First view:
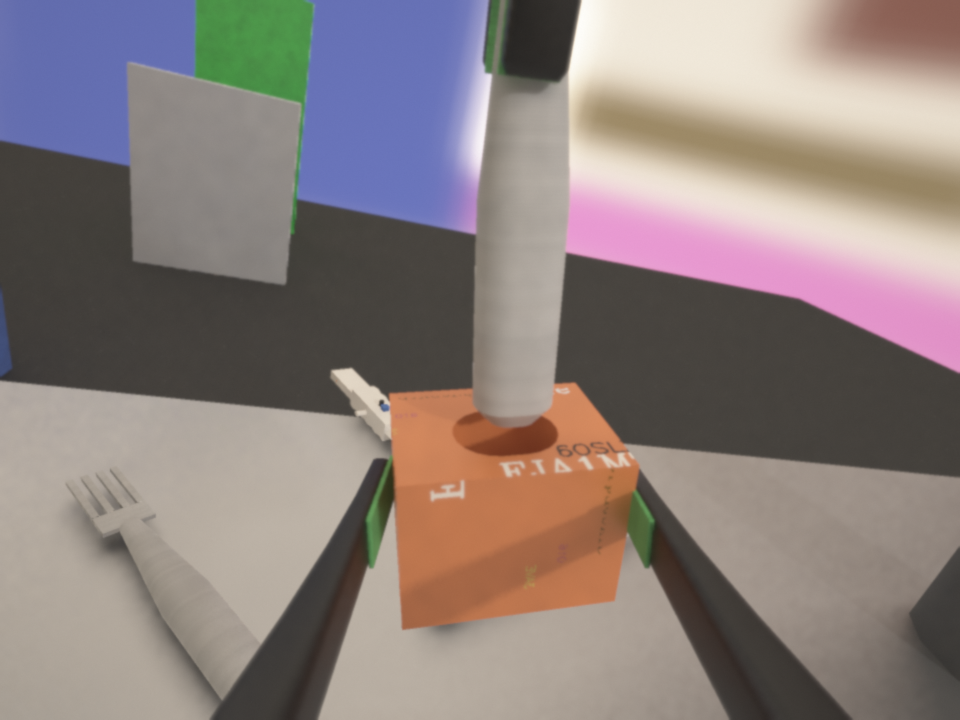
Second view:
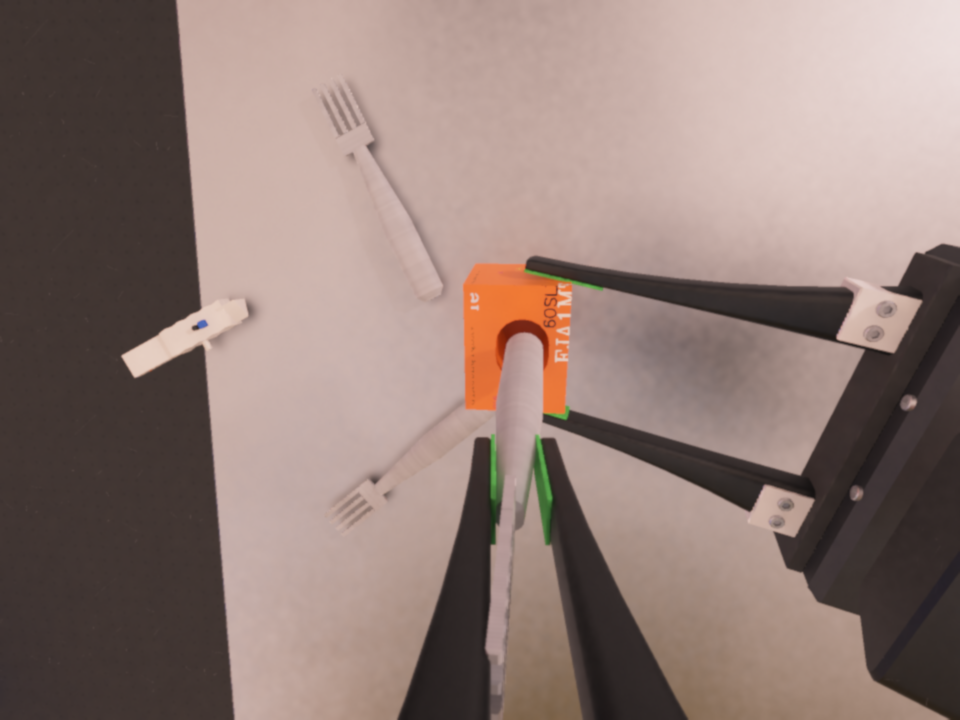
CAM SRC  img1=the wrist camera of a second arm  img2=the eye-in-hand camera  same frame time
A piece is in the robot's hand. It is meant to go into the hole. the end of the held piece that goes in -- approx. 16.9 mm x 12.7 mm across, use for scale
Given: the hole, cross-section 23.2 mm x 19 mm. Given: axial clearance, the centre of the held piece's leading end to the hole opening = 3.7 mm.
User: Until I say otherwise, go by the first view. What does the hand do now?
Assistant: It's lined up and straight, so guide it straight in.

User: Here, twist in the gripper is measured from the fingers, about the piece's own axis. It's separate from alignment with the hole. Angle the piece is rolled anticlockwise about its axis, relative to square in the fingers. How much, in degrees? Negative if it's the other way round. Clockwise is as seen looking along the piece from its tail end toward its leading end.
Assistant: 0
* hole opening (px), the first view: [505, 430]
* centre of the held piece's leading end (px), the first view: [511, 417]
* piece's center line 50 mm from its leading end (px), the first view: [524, 171]
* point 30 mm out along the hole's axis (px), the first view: [513, 298]
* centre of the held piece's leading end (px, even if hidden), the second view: [524, 351]
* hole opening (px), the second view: [522, 350]
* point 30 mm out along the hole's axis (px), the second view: [518, 384]
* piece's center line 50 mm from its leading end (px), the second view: [518, 419]
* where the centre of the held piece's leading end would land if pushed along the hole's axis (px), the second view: [524, 348]
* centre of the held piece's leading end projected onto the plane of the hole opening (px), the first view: [510, 432]
